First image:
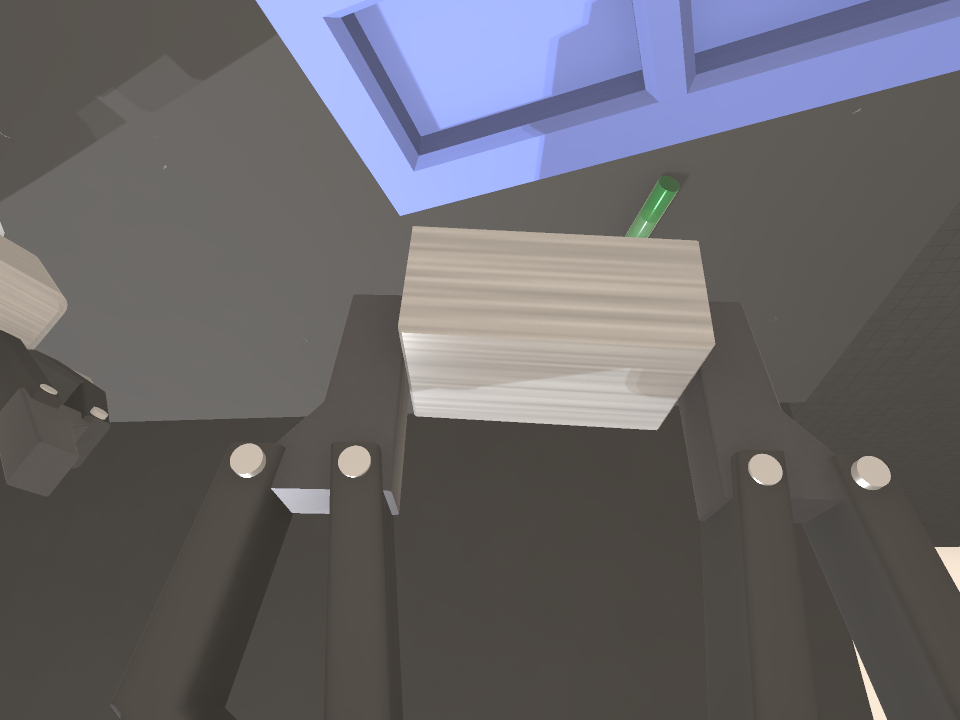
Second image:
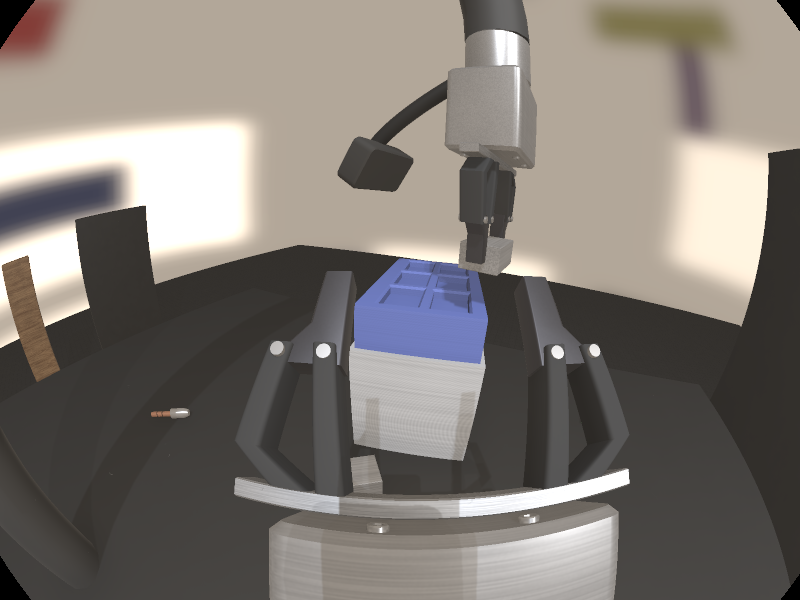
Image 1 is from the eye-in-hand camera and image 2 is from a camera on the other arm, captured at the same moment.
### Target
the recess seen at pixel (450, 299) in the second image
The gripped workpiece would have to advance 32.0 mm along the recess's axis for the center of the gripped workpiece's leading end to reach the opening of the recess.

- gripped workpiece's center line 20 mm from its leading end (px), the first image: [544, 382]
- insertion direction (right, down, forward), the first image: [0.03, -0.86, 0.51]
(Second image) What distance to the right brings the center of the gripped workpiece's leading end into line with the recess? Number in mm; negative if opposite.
-25.7
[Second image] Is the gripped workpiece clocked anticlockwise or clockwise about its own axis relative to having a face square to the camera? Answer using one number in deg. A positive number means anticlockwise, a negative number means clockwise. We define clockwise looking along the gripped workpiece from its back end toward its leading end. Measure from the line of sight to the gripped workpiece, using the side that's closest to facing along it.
-15
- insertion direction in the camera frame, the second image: [-0.05, 0.94, 0.35]
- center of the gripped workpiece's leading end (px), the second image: [486, 265]
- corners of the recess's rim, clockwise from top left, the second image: [434, 289], [468, 293], [470, 312], [429, 307]
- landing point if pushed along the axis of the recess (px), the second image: [481, 303]
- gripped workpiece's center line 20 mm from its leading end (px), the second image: [488, 241]
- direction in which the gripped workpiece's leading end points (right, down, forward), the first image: [0.06, -0.86, 0.50]
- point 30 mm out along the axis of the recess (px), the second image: [454, 264]
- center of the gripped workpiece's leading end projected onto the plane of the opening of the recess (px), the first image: [539, 167]
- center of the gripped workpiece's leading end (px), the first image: [544, 287]
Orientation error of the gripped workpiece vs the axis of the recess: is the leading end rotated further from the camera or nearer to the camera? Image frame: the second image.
further
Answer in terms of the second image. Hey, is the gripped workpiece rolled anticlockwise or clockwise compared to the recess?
clockwise
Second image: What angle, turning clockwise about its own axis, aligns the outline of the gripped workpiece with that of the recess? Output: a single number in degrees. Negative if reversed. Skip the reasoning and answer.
-21
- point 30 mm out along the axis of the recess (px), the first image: [499, 180]
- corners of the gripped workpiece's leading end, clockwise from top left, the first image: [417, 226], [693, 240], [647, 336], [427, 324]
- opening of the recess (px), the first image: [500, 61]
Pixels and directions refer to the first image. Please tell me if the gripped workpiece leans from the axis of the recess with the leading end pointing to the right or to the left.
right
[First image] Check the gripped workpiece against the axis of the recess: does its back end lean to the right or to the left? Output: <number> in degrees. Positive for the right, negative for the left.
-2
